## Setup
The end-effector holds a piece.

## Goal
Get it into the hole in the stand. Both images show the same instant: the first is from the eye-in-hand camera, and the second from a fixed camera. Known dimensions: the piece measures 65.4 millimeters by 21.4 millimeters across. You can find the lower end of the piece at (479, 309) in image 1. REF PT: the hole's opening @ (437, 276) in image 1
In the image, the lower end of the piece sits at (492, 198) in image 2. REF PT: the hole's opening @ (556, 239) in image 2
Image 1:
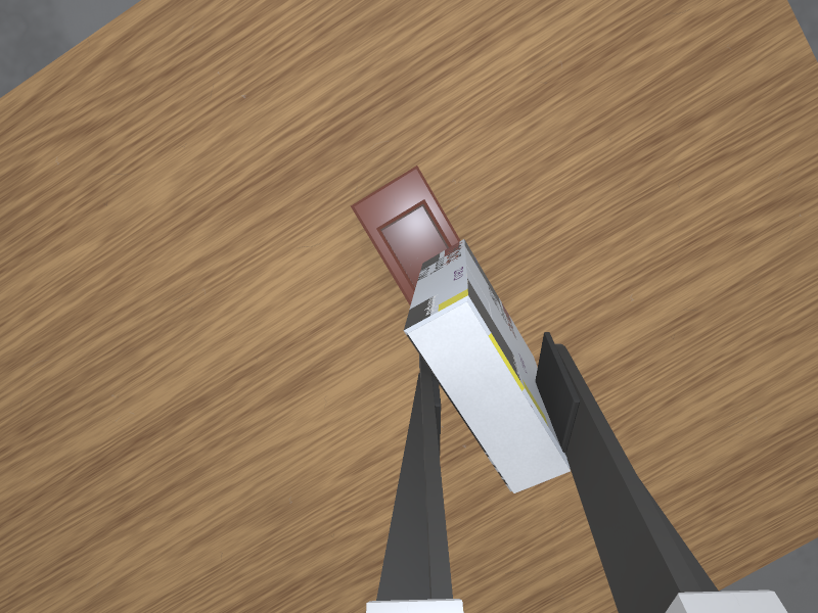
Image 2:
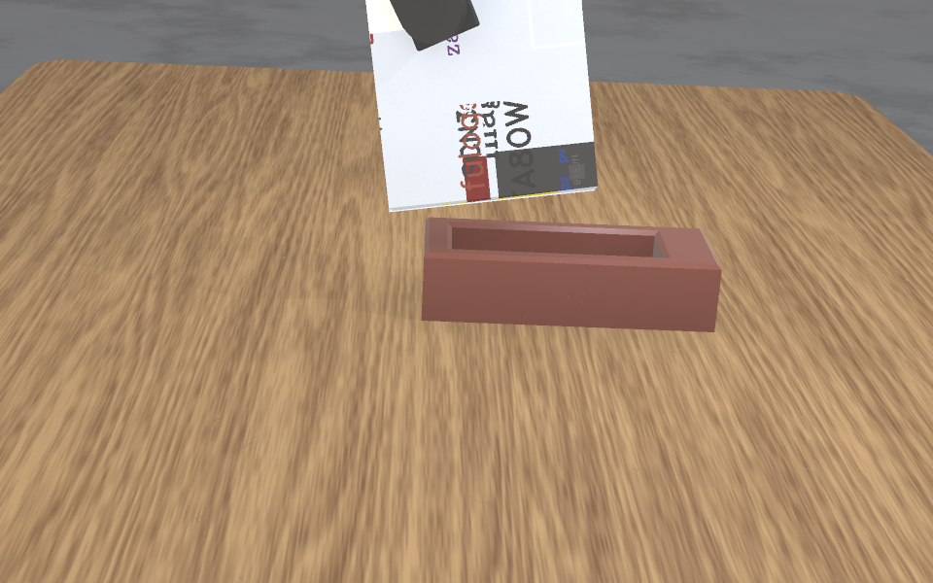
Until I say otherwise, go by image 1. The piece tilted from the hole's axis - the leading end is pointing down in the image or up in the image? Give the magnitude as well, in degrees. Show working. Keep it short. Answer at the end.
Leading end at (479, 309)
50 mm back along its center line: (485, 357)
If it were straight, that would be at (501, 326)
The difference has a component of 32.1 px down in the image
At about 2.75 px/mm, that's 32.1 / 2.75 = 11.7 mm
Its back end leans asin(11.7 / 50) = 14° that way, so its leading end points up in the image
=> 14 degrees up
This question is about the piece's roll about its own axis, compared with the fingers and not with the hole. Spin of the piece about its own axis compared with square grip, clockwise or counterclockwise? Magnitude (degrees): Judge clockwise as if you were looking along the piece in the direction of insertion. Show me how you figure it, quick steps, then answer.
Across its leading end, its midline runs from (461, 319) to (498, 300)
Square in the fingers, that would run from (458, 309) to (500, 310)
So it's rolled about 30° counterclockwise
=> 30 degrees counterclockwise
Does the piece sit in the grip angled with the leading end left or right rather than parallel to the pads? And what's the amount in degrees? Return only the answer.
6 degrees right
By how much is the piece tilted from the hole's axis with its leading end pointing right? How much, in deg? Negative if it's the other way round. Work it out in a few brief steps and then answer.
Leading end at (479, 309)
50 mm back along its center line: (485, 357)
If it were straight, that would be at (501, 326)
The difference has a component of 14.7 px left
At about 2.79 px/mm, that's 14.7 / 2.79 = 5.3 mm
Its back end leans asin(5.3 / 50) = 6° that way, so its leading end points right
=> +6
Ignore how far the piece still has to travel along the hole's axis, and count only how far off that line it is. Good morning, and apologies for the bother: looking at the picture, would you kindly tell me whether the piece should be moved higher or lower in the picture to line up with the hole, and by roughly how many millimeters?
Higher, by 14.6 mm
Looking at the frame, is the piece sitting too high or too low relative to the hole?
Too low
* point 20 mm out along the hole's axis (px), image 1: (440, 278)
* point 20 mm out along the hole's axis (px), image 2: (560, 180)
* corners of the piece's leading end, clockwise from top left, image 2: (392, 205), (590, 185), (596, 190), (391, 211)
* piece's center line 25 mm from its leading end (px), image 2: (484, 119)
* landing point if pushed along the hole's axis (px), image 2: (489, 245)
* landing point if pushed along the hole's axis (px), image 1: (474, 306)
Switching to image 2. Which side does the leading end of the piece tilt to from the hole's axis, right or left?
right
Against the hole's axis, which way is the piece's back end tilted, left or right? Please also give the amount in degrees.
9 degrees left
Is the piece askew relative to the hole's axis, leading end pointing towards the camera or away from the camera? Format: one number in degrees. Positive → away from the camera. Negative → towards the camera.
-12
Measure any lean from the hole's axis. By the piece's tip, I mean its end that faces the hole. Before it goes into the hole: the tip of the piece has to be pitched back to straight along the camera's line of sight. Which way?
Away from the lens
